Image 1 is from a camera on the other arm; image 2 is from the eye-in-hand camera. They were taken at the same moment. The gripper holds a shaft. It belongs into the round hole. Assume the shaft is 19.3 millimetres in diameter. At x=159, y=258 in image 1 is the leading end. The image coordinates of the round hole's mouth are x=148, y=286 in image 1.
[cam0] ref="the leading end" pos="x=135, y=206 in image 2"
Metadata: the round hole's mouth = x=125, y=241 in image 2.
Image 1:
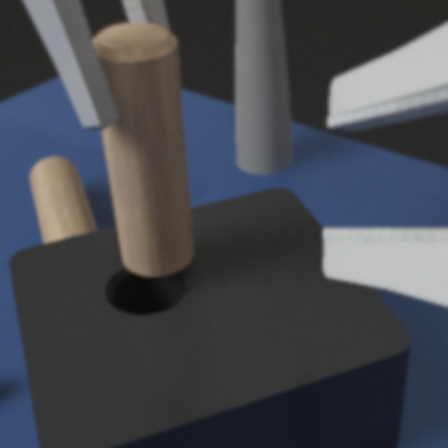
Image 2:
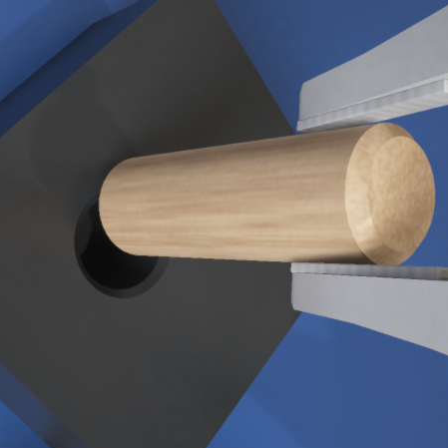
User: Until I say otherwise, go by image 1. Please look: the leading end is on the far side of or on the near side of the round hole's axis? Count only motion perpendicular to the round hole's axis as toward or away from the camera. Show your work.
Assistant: Image 1: leading end at x=159, y=258, round hole at x=148, y=286
Image 2: leading end at x=135, y=206, round hole at x=125, y=241
Let g be the gap along the axis, d the offset away from image 1's camera, and s the offset to the right in image 1
s ≈ 3.9 mm
In image 1 it looks 6.7 mm out along the axis: 0.78 g + 0.63 d - 0.01 s = 6.7
In image 2 it looks 2.0 mm out along the axis: 0.52 g - 0.48 d + 0.7 s = 2.0
Solving: g = 4.0 mm, d = 5.8 mm
=> far side
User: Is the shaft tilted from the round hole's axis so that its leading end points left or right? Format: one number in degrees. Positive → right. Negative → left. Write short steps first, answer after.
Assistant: Leading end at x=159, y=258
50 mm back along its center line: x=138, y=88
If it were straight, that would be at x=132, y=87
The difference has a component of 5.4 px right
At about 4.4 px/mm, that's 5.4 / 4.4 = 1.2 mm
Its tail end leans asin(1.2 / 50) = 1° that way, so its leading end points left
=> -1
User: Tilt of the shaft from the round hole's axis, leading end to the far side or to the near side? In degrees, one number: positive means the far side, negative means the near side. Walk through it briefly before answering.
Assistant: If it were straight, the shaft would be seen about 53° from end-on
It's seen about 52° from end-on
Its tail end leans 53 - 52 = 1° to the near side, so its leading end points to the far side
=> 1
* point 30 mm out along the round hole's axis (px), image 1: x=132, y=190
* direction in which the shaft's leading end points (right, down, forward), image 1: [0.01, 0.80, 0.60]
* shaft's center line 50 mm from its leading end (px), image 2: x=329, y=197
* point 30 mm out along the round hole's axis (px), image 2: x=217, y=242
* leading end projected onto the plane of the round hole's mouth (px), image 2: x=125, y=207
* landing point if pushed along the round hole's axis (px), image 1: x=160, y=270
